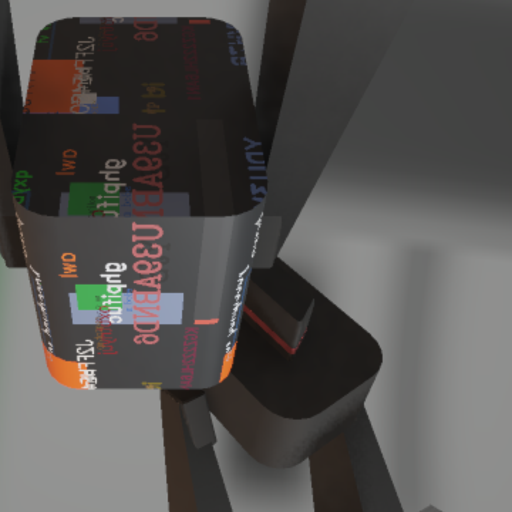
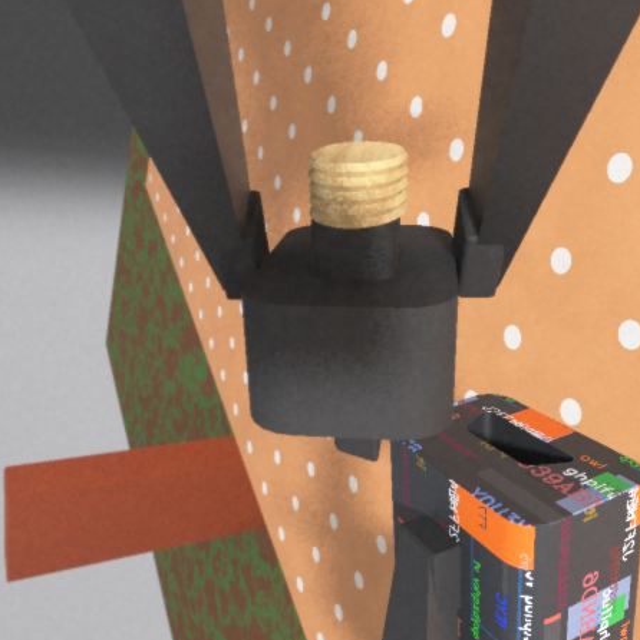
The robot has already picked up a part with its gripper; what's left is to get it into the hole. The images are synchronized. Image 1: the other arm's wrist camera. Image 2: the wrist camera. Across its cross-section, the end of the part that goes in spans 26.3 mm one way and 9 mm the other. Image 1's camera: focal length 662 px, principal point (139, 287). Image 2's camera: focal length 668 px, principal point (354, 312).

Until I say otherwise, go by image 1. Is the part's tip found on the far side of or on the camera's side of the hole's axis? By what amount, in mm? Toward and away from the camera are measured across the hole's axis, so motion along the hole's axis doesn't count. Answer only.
Far side, 12.2 mm

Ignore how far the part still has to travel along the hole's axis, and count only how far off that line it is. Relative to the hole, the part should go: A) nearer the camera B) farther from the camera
A

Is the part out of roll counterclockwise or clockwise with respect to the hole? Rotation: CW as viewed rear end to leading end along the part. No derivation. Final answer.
Clockwise

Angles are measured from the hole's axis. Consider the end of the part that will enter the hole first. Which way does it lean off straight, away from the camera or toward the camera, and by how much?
Away from the camera, 4°
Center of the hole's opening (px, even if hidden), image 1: (125, 276)
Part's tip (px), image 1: (273, 280)
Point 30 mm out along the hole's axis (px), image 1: (127, 353)
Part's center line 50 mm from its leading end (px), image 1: (246, 399)
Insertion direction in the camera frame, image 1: [0.00, -0.63, -0.78]
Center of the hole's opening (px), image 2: (511, 439)
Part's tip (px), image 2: (361, 427)
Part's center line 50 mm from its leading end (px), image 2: (359, 184)
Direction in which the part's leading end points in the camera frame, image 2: [0.01, 0.94, 0.35]
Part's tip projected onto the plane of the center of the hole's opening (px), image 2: (363, 470)
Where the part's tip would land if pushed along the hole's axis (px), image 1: (281, 250)

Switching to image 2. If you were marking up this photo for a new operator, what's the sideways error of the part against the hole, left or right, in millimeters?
Left, 31.9 mm
